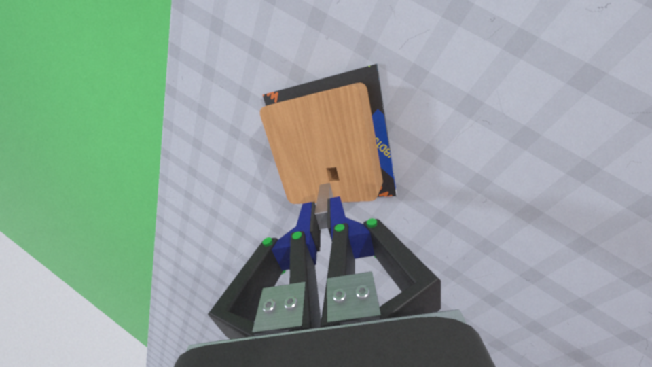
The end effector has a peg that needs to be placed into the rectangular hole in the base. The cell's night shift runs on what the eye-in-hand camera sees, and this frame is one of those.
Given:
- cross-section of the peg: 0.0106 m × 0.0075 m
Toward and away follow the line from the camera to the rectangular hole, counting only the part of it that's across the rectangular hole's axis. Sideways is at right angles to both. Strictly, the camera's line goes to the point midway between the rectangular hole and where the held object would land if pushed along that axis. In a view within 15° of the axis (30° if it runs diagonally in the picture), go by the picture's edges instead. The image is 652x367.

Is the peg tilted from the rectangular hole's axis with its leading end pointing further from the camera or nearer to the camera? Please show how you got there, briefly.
Leading end at (326, 189)
30 mm back along its center line: (324, 209)
If it were straight, that would be at (309, 211)
The difference has a component of 9.6 px nearer to the camera
At about 1.26 px/mm, that's 9.6 / 1.26 = 7.6 mm
Its tail end leans asin(7.6 / 30) = 15° that way, so its leading end points further from the camera
Final answer: further

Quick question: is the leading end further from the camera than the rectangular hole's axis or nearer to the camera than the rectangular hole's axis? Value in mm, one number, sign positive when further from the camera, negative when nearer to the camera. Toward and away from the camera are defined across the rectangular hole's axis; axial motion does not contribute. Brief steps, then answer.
Leading end at (326, 189), rectangular hole at (332, 174)
Gap along the axis ≈ 16.4 mm
Pushed straight in, it lands at (333, 180)
Its miss has a component of 3.5 px further from the camera
Scale that way ≈ 1.1 px/mm
Offset = 3.5 / 1.1 = 3.2 mm
Final answer: 3.2

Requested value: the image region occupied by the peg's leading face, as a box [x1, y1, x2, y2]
[320, 182, 332, 196]

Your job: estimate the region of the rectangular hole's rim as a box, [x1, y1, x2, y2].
[325, 167, 339, 181]

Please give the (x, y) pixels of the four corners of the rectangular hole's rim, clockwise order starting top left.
(325, 168), (335, 167), (339, 181), (329, 181)

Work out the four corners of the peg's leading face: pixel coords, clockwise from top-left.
(320, 184), (329, 182), (332, 195), (323, 196)

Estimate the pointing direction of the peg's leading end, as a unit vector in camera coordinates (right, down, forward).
[0.04, -0.34, 0.94]

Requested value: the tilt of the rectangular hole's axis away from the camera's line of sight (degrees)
31

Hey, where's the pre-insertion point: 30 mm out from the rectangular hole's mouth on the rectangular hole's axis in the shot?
(317, 192)
